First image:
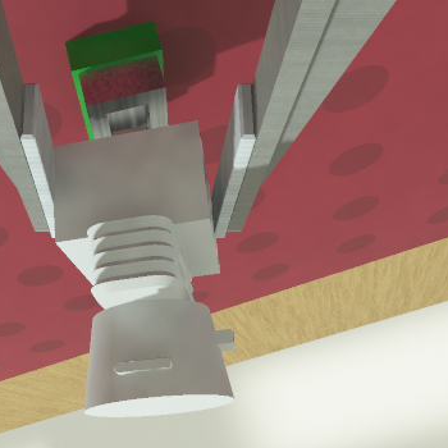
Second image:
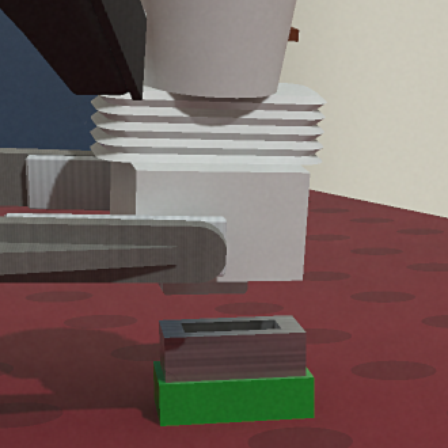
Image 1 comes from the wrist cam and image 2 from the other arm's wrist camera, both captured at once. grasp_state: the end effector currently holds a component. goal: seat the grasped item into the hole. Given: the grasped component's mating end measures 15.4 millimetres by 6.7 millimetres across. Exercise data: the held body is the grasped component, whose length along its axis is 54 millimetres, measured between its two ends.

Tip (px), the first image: [135, 147]
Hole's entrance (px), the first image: [131, 134]
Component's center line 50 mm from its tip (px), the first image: [157, 384]
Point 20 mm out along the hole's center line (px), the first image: [151, 212]
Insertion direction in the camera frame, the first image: [-0.22, -0.93, 0.31]
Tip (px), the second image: [201, 288]
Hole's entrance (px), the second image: [230, 326]
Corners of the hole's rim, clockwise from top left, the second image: [180, 323], [274, 319], [281, 328], [184, 332]
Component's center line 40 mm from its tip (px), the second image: [211, 67]
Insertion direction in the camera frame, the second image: [-0.01, 0.98, 0.21]
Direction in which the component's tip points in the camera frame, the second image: [-0.09, 0.94, 0.33]
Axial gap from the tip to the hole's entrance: 7.1 mm
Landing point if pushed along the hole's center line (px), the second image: [202, 327]
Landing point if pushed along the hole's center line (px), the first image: [128, 119]

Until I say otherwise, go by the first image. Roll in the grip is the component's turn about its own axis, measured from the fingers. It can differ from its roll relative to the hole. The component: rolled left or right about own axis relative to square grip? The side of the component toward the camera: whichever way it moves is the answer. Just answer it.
Left

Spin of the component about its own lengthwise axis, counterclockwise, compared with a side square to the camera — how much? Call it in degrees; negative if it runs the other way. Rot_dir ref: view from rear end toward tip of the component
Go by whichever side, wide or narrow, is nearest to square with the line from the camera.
9

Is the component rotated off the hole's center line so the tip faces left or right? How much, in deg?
Right, 8 degrees

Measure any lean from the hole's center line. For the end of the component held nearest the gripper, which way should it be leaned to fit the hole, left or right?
right

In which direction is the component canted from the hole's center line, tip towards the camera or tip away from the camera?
Towards

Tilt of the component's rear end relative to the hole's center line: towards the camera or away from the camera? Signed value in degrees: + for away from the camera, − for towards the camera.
3

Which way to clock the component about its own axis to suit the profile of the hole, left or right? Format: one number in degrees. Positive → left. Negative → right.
-7

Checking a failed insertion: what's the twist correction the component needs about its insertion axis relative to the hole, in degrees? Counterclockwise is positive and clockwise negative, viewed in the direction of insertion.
-7°

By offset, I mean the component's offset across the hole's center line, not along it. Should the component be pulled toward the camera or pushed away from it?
pushed

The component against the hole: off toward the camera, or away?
toward the camera

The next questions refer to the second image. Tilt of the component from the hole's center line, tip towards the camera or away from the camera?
Away

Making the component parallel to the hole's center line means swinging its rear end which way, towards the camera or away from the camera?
Away
